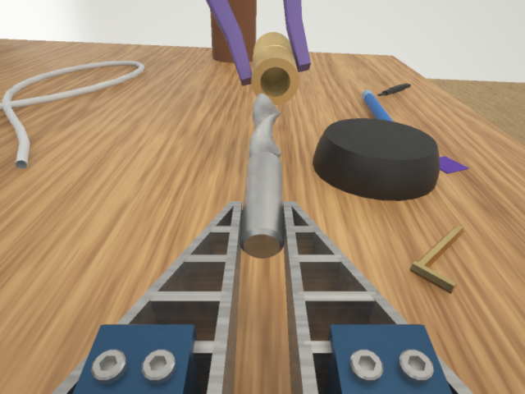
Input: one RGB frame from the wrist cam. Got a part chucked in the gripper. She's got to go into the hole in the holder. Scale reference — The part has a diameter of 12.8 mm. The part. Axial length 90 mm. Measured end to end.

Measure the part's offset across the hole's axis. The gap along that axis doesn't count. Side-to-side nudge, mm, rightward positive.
4.8 mm

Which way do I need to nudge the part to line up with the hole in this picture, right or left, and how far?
Right, 4.8 mm

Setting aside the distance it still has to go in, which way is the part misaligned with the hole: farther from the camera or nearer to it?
Farther

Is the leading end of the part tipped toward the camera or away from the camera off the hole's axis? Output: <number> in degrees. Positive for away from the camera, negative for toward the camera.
-4

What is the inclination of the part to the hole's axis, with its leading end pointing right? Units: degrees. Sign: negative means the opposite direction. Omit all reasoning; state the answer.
2

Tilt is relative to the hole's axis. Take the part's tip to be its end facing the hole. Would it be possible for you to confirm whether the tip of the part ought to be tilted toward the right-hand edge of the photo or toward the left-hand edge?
It ought to be tilted toward the left-hand edge.

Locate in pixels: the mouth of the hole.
[275, 82]

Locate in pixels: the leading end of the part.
[266, 104]

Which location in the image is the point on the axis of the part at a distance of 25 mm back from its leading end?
[265, 130]

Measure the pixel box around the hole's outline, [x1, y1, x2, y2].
[260, 67, 290, 96]

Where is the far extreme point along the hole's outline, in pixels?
[275, 96]

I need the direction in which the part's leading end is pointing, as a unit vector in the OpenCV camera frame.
[0.03, -0.65, 0.76]

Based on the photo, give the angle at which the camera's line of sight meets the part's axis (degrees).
26

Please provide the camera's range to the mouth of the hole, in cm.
19.9 cm

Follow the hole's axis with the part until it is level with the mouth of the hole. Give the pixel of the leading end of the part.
[266, 86]

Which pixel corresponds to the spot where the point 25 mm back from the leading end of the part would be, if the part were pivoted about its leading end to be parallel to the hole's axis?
[267, 127]
